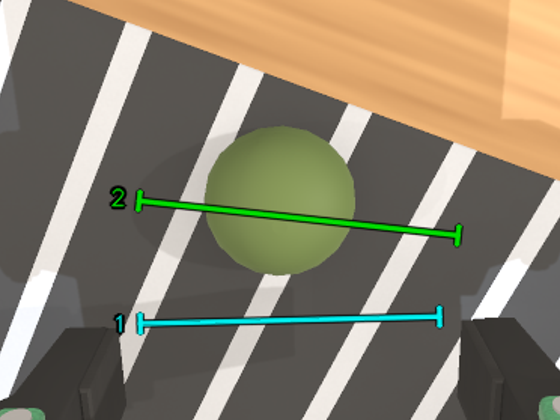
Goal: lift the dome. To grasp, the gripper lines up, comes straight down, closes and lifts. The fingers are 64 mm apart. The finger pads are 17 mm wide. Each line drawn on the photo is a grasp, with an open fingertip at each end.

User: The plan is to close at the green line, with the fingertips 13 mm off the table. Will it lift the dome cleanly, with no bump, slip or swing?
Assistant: No
